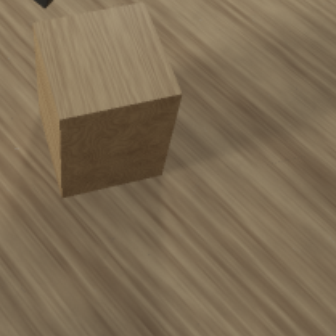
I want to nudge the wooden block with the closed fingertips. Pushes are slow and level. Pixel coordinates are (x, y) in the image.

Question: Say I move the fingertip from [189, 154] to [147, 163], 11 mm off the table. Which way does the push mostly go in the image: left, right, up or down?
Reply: left

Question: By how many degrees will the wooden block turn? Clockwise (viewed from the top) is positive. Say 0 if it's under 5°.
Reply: 17
